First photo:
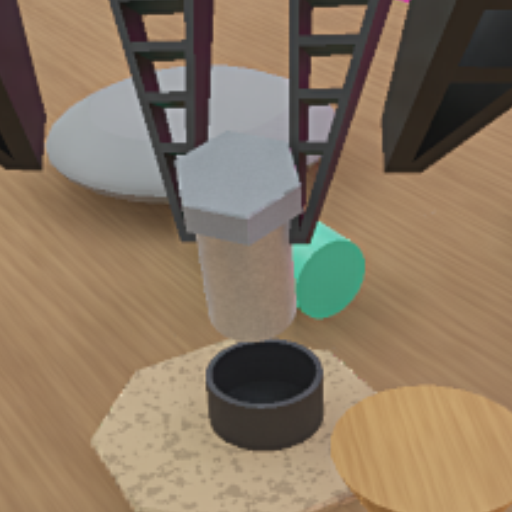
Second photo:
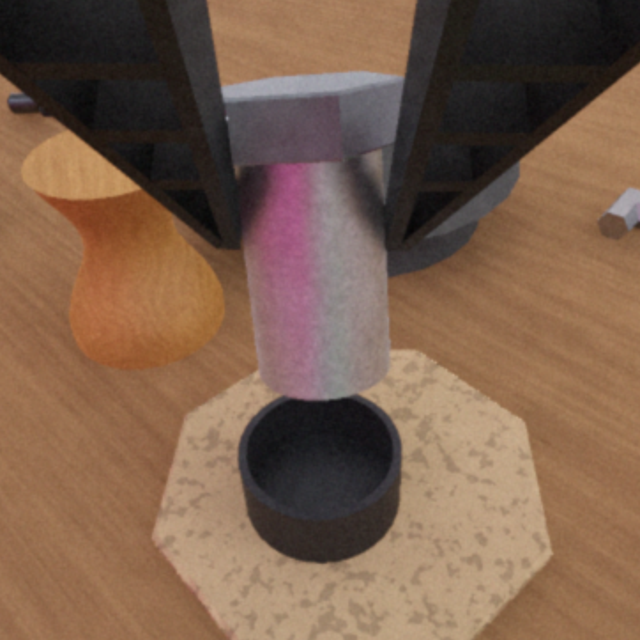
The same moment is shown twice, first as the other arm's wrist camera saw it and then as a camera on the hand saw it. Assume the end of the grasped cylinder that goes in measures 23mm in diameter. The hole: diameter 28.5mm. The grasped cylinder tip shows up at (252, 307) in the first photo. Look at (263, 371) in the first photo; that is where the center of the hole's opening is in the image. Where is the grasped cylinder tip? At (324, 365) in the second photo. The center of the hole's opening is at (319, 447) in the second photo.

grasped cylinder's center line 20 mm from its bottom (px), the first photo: (246, 254)
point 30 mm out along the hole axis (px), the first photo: (258, 275)
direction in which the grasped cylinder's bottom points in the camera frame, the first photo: [0.11, 0.68, 0.72]
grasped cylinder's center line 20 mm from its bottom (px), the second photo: (315, 257)
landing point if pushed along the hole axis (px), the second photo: (328, 442)
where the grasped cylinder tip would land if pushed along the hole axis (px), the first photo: (256, 373)
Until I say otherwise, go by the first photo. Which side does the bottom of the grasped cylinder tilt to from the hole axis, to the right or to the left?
right
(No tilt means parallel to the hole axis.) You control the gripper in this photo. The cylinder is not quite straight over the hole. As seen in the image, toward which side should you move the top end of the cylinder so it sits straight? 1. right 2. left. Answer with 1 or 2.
1
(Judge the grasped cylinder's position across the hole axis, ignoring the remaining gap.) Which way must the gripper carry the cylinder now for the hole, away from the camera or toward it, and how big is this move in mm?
Away from the camera, 1 mm.
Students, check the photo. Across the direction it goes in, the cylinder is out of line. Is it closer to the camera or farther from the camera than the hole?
Closer
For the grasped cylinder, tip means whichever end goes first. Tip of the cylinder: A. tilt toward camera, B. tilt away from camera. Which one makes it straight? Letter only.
A
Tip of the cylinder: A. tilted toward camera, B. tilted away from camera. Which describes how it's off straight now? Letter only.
B
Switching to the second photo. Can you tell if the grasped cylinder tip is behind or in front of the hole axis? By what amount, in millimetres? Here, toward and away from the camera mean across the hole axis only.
behind, 1 mm
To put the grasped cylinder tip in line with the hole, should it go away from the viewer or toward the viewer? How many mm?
toward, 1 mm
